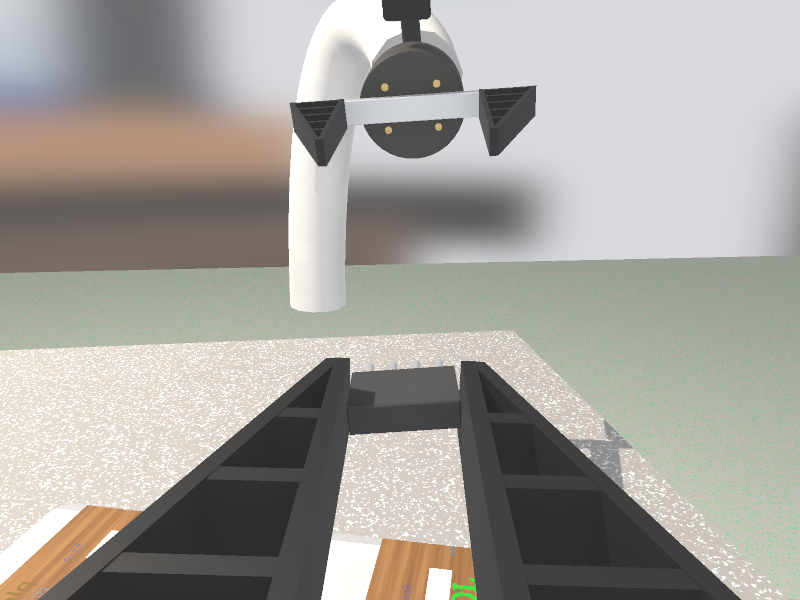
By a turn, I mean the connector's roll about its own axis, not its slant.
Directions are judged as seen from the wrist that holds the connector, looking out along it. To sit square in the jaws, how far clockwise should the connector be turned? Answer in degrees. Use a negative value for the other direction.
6
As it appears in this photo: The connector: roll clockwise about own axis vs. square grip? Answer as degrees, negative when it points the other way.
-6
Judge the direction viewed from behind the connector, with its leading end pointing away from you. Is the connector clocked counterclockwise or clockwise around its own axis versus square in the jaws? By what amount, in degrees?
Counterclockwise, 6°
